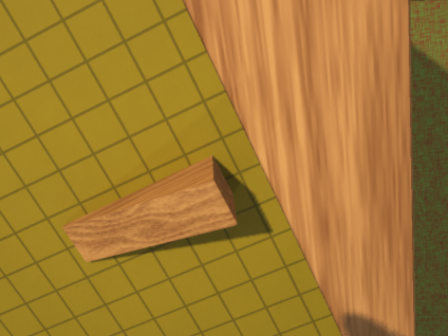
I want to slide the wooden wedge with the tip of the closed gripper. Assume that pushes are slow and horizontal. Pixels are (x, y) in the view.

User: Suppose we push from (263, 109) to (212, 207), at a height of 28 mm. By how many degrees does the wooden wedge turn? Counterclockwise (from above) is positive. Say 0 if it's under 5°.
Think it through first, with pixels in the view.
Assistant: In the view, it goes mostly down.
The center of mass is at (165, 209). Projected to the push's height, it's at (163, 224).
The push's line passes right of the center of mass.
Pushing down, right of the center of mass, turns it clockwise.
Answer: -10
